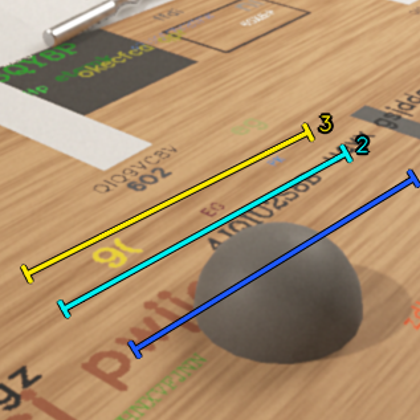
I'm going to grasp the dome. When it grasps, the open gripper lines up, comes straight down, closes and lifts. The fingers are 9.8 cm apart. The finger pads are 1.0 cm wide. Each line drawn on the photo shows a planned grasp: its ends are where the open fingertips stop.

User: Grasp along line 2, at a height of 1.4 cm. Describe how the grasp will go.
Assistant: The fingers miss it, and close on air.
